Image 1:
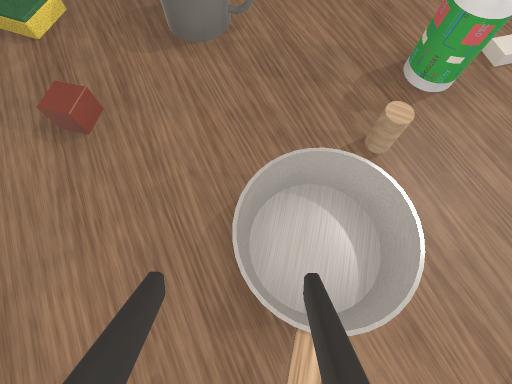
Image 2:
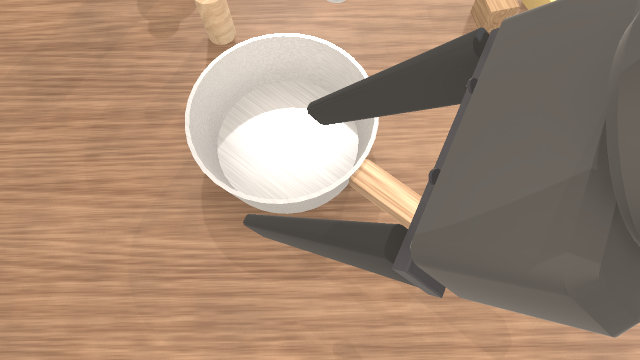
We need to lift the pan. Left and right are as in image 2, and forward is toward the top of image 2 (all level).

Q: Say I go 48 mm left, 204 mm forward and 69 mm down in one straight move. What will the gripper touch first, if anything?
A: Nothing
